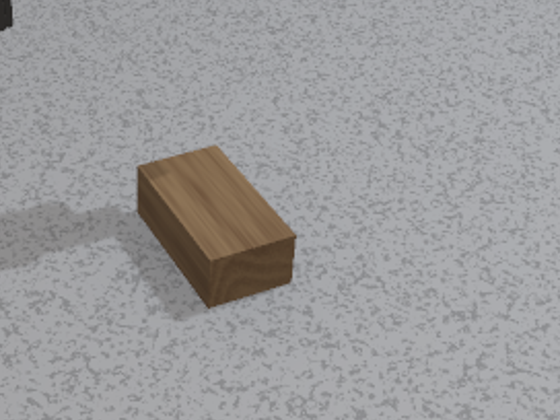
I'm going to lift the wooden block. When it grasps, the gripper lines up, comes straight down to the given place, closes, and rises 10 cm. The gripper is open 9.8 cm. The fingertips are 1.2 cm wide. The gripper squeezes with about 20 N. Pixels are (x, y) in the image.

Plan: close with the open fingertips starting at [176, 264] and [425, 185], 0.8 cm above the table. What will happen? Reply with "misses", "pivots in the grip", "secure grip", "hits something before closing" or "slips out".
secure grip
